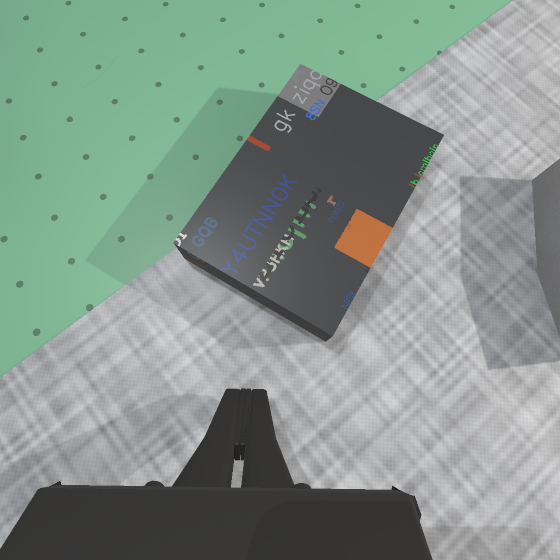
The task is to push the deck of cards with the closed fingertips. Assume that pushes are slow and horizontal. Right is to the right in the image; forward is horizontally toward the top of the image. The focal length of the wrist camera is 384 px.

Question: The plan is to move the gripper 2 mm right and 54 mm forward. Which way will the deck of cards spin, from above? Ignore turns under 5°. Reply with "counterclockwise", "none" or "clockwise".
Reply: clockwise

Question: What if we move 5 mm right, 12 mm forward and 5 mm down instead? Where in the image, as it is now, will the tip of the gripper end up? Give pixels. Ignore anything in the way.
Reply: (259, 362)
